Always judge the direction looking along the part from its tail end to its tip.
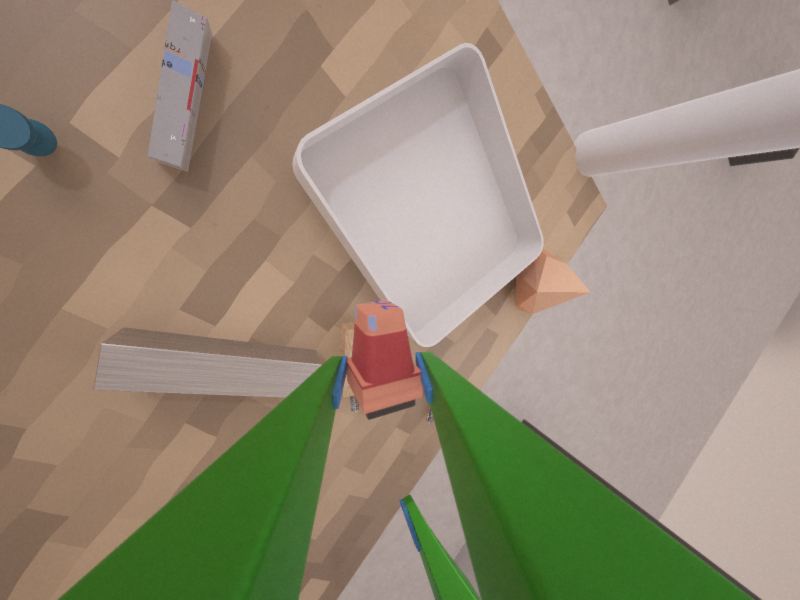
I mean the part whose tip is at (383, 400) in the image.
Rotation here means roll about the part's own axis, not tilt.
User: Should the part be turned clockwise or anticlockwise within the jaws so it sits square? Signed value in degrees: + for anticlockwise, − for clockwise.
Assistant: -19
